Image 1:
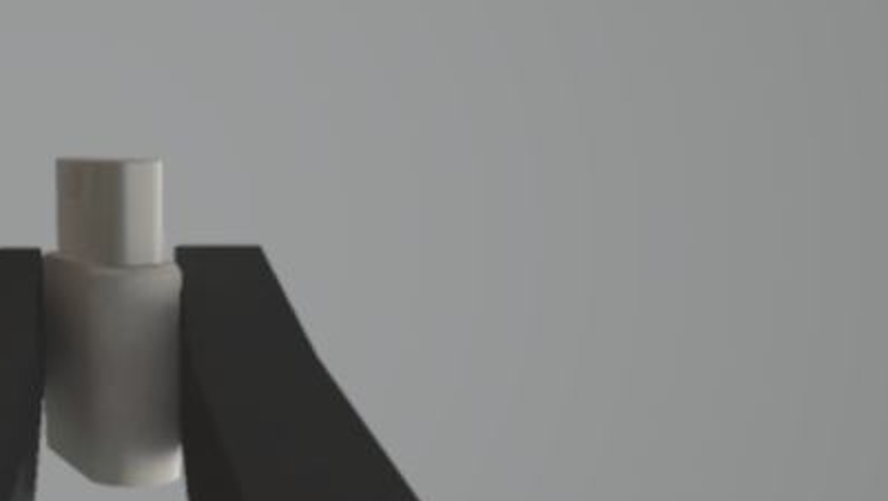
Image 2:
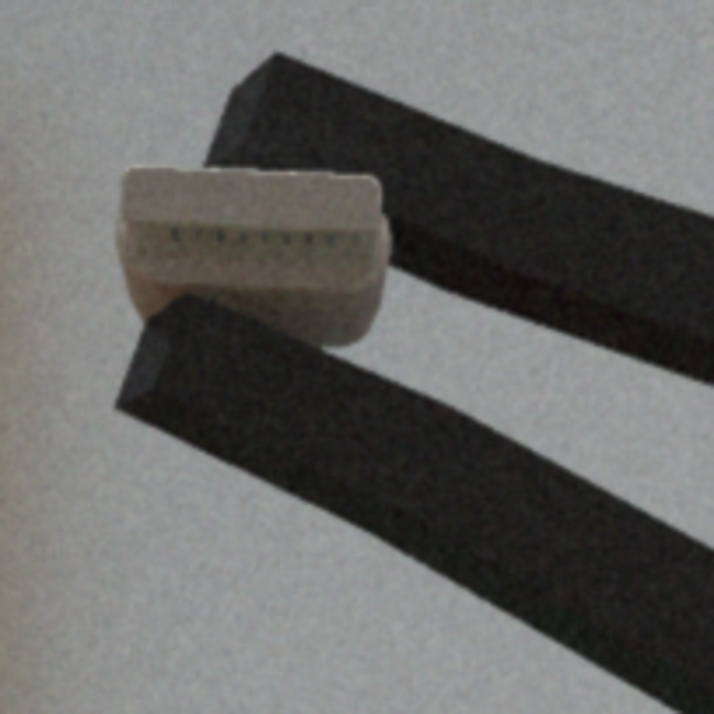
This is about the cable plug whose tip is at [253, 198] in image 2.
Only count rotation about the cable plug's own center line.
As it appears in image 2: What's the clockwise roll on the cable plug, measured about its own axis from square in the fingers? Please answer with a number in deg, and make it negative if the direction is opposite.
-19

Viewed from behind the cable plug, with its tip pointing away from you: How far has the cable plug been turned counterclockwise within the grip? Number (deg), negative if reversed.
-19

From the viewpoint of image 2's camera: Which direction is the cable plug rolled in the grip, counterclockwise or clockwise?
counterclockwise

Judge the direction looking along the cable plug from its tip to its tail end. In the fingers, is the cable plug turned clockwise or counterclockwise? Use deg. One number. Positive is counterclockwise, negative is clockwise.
+19
